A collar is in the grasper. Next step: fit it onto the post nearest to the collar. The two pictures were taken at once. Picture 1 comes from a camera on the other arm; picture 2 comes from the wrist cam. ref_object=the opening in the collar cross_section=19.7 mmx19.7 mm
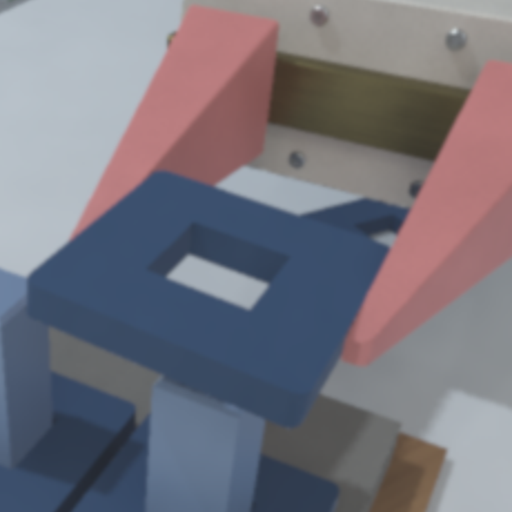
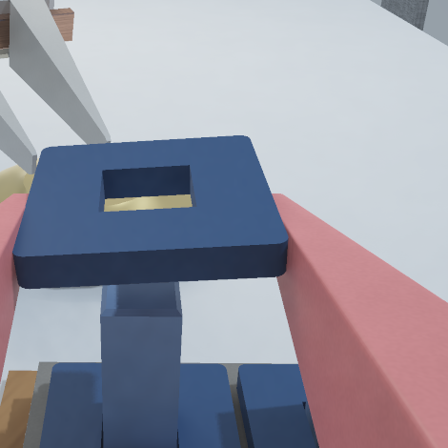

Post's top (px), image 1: [215, 370]
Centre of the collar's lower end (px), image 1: [213, 296]
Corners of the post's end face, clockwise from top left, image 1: [195, 336], [267, 361], [236, 407], [161, 379]
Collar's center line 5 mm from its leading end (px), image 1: [217, 273]
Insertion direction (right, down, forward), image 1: [-0.01, 0.80, 0.60]
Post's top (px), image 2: [141, 288]
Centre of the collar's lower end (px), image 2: [148, 217]
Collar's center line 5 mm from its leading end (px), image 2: [147, 197]
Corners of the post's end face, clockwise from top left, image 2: [108, 270], [173, 270], [176, 308], [105, 308]
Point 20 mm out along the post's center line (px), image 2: [141, 211]
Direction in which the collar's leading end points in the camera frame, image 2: [0.07, 0.86, 0.50]
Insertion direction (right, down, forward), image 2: [0.01, 0.88, 0.48]
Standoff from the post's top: 17.9 mm
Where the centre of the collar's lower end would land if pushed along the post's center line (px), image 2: [147, 286]
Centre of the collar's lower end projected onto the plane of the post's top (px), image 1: [205, 371]
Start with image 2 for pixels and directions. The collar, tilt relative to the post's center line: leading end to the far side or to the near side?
Far side
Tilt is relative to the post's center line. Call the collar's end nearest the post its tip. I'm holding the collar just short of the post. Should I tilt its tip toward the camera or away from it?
Toward the camera.
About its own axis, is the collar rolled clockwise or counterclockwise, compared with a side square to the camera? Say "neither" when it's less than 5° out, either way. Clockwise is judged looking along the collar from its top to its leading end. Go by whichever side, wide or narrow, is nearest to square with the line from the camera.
neither
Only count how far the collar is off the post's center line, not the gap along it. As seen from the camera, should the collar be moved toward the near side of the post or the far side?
near
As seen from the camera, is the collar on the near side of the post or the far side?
far
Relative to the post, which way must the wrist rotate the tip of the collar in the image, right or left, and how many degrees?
Left, 4 degrees
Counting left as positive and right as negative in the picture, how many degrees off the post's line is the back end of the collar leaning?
4°
